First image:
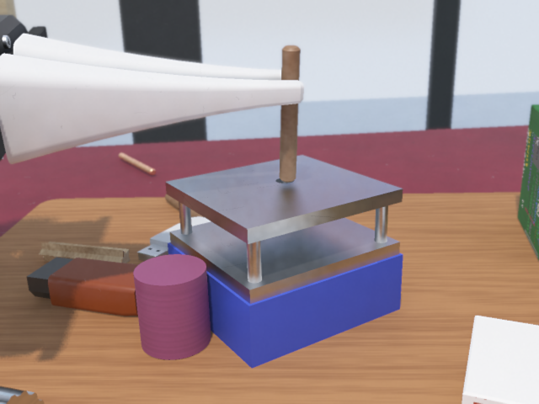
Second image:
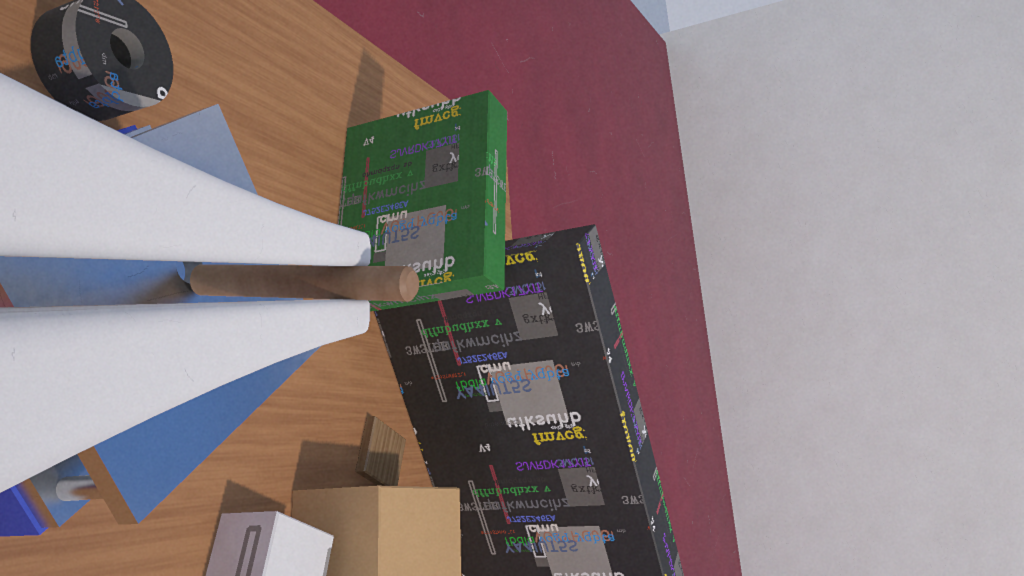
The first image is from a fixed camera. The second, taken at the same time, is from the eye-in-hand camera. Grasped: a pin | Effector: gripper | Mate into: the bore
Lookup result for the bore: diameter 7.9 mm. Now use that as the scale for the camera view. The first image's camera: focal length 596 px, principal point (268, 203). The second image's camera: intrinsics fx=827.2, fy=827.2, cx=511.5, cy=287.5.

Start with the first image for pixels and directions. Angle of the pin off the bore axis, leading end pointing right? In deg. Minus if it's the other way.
-2

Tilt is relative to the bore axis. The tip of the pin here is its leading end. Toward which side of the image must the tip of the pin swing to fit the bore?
Right
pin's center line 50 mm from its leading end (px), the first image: (290, 59)
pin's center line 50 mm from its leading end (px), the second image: (392, 283)
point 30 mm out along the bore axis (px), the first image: (283, 109)
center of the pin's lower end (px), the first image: (287, 179)
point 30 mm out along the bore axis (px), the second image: (297, 243)
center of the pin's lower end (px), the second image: (198, 279)
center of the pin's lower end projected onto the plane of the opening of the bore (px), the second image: (193, 280)
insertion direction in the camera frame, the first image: [0.02, 0.94, 0.33]
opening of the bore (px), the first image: (284, 180)
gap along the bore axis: 1 mm

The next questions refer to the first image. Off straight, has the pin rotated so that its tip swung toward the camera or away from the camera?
Away from the camera

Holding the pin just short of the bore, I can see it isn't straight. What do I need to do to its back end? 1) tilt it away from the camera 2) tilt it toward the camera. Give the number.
1
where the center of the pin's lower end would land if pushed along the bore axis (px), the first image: (287, 182)

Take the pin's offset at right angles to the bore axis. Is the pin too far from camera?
No

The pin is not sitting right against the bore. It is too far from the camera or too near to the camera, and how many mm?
Too near to the camera, by 3 mm.
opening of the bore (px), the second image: (189, 266)
